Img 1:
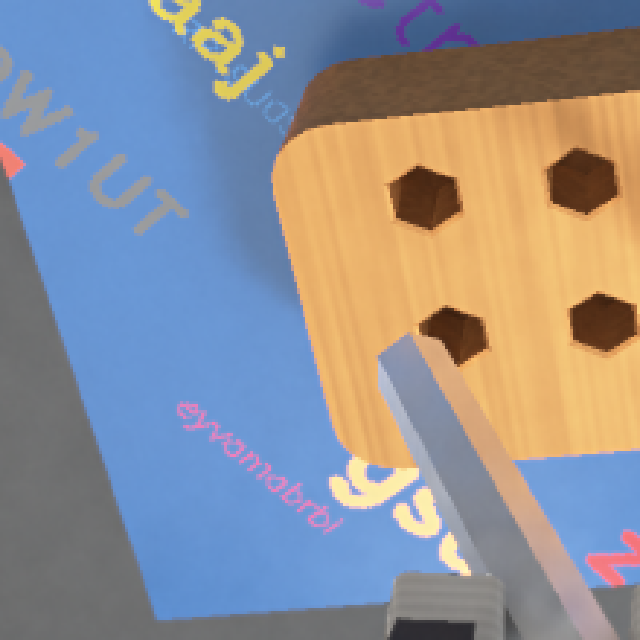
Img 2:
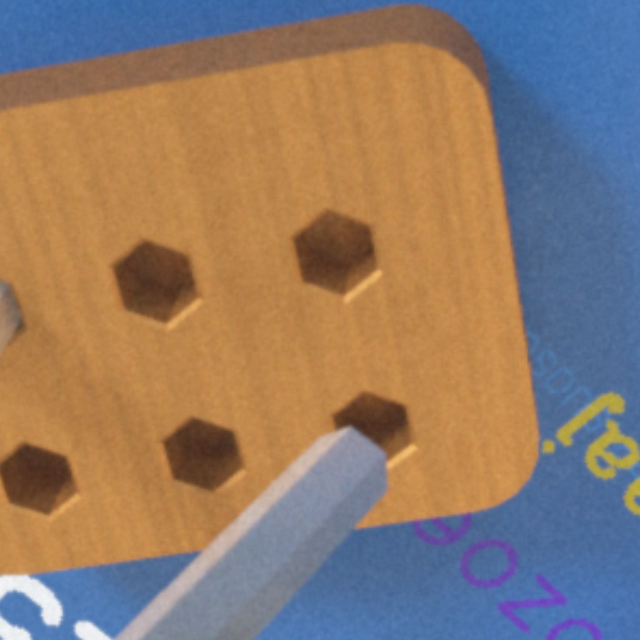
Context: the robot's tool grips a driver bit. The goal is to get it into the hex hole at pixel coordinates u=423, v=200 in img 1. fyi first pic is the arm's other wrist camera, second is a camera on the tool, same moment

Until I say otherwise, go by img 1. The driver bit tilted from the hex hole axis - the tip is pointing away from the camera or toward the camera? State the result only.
away
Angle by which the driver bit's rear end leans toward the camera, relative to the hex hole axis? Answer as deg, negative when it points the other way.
8.4
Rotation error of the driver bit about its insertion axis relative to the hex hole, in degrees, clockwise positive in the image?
+8.8
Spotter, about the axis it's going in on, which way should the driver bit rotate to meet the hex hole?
Counterclockwise
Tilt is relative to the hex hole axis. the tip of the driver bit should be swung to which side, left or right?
right
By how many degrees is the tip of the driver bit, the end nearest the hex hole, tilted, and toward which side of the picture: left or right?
23.5° to the left
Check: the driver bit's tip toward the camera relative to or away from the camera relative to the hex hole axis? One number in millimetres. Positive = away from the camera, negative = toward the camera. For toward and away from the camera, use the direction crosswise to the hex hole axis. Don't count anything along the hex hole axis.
6
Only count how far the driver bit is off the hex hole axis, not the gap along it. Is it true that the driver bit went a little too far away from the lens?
Yes
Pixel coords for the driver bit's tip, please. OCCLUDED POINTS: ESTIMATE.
(408, 361)
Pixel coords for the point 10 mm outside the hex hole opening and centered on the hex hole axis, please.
(412, 256)
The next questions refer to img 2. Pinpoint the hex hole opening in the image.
(372, 432)
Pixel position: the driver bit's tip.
(355, 461)
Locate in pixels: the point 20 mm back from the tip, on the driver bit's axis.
(229, 594)
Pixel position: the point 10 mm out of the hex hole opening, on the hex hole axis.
(367, 483)
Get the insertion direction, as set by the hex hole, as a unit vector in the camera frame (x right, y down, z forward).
[0.02, -0.51, 0.86]
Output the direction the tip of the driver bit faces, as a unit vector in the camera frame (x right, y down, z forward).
[0.43, -0.51, 0.74]
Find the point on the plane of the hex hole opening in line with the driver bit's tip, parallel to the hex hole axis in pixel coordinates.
(365, 371)
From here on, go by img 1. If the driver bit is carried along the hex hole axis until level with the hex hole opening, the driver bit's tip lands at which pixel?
(429, 252)
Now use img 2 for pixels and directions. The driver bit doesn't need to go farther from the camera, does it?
Yes, it does.
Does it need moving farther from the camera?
Yes.
